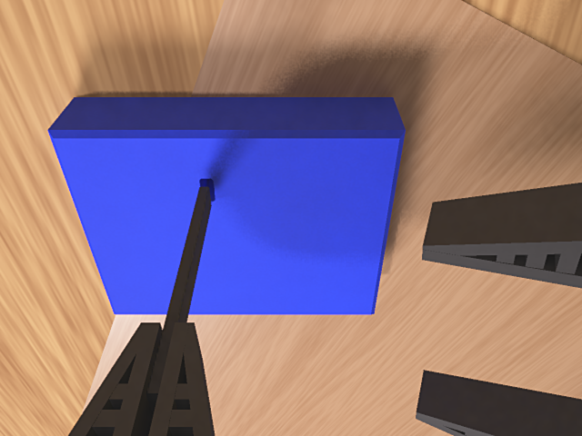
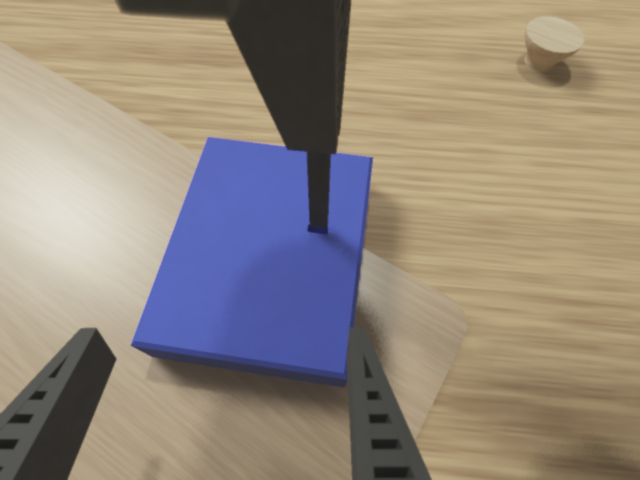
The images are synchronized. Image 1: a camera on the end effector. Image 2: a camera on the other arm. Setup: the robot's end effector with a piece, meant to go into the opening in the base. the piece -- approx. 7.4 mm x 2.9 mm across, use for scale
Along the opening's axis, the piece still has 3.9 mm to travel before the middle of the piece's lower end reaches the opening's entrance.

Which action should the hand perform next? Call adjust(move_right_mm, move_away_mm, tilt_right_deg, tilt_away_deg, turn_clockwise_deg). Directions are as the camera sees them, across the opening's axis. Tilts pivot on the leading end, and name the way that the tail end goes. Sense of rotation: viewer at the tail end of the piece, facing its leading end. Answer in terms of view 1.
adjust(0.1, 0.4, 0, 0, 0)

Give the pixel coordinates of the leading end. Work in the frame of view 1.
[205, 197]

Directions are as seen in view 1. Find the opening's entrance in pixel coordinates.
[207, 190]

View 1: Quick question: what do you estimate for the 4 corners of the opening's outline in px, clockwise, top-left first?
[199, 178], [212, 178], [215, 201], [202, 201]

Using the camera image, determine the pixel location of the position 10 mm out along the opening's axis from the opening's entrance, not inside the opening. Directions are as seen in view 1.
[202, 211]

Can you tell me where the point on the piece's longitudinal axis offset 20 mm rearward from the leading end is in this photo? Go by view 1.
[194, 243]

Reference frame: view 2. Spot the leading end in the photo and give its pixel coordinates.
[318, 224]

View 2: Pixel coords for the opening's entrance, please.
[317, 229]

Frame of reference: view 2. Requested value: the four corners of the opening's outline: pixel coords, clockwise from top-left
[308, 223], [328, 226], [327, 234], [306, 231]

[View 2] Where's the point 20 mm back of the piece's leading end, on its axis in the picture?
[318, 196]

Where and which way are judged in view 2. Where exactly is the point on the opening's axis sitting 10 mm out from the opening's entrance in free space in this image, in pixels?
[317, 216]

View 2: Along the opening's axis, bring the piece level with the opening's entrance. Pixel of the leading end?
[318, 229]

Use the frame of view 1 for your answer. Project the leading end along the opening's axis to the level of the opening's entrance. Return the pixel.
[207, 189]

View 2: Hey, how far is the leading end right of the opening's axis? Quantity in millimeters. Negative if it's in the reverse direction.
0.4
